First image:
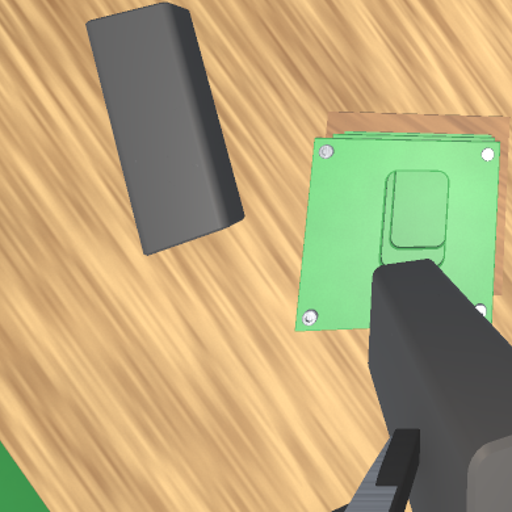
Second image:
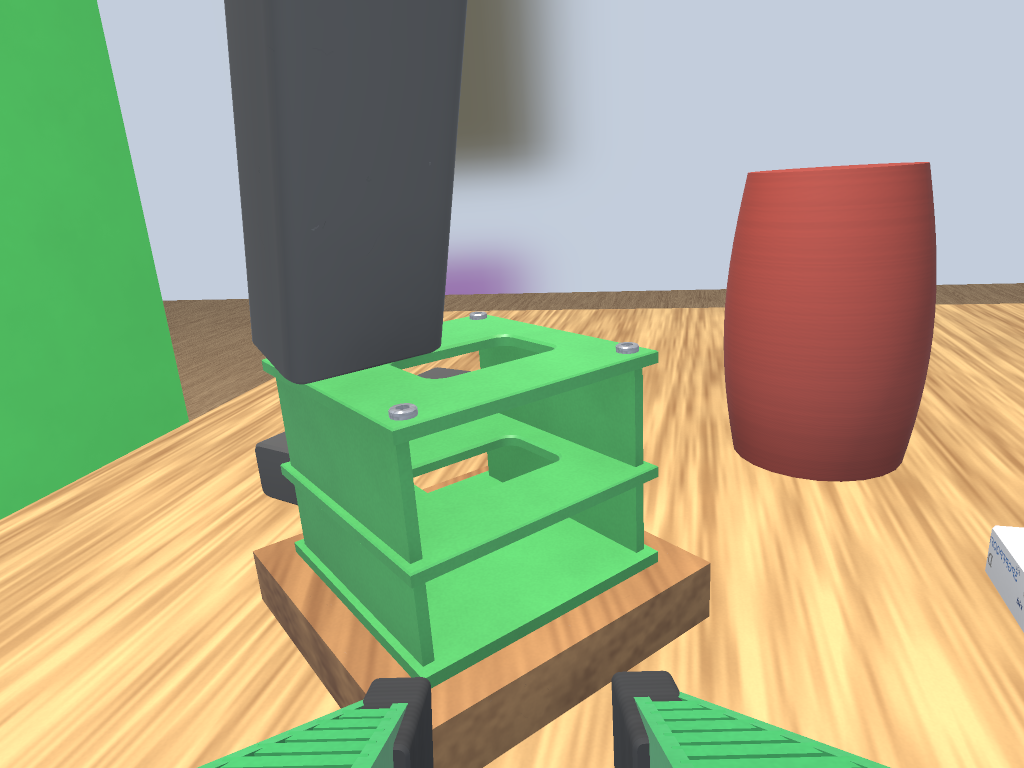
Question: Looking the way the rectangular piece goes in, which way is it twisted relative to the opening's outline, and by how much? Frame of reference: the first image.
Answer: Counterclockwise, 2°

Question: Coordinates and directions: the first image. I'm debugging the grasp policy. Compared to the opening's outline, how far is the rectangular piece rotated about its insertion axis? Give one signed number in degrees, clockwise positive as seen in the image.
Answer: -2°

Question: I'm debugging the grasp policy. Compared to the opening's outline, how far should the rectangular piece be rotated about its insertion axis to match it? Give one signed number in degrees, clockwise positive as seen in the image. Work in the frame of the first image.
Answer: 2°

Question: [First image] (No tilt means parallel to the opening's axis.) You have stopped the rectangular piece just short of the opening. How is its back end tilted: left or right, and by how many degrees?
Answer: Right, 16°

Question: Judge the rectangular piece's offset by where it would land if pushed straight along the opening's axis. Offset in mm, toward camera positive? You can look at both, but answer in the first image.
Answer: -33 mm

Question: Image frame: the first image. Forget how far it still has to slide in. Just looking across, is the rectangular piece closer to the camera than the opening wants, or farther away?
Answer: farther away

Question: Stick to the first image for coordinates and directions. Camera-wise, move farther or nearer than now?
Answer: Nearer
